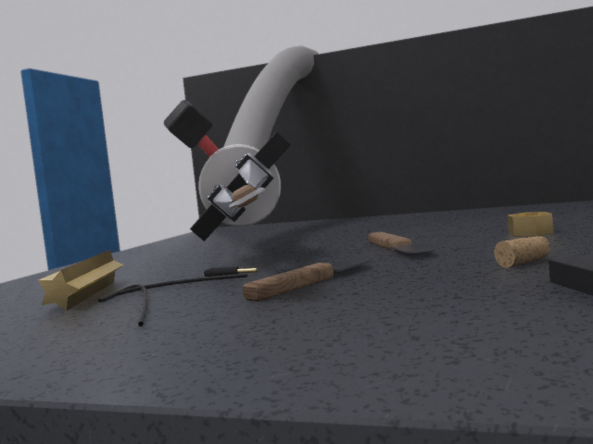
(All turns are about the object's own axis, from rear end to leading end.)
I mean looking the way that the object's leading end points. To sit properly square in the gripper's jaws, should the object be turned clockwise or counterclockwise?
clockwise

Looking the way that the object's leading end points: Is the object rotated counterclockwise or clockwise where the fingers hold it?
counterclockwise
